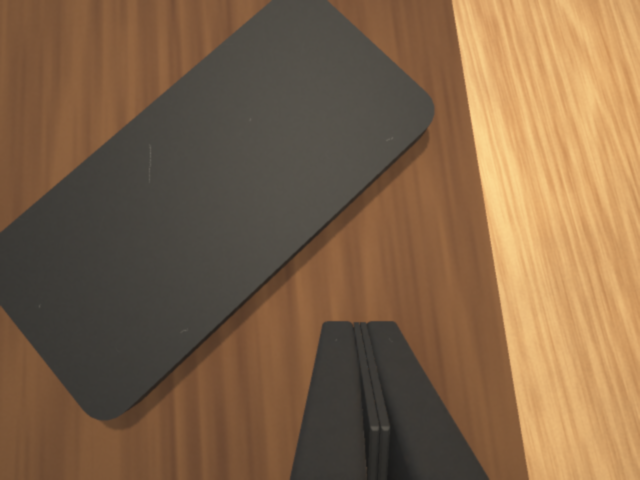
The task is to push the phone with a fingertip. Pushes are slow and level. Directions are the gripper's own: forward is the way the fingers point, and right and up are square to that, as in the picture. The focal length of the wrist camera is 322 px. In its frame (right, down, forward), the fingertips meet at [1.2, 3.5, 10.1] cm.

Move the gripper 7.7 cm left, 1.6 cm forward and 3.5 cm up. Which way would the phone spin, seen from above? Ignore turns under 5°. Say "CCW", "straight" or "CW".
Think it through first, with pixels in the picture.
The push goes from [358, 351] to [125, 232].
In the picture, it goes mostly left.
The center of mass is at [214, 188].
The push's line passes below the center of mass.
Pushing left, below the center of mass, turns it clockwise.
Answer: CW
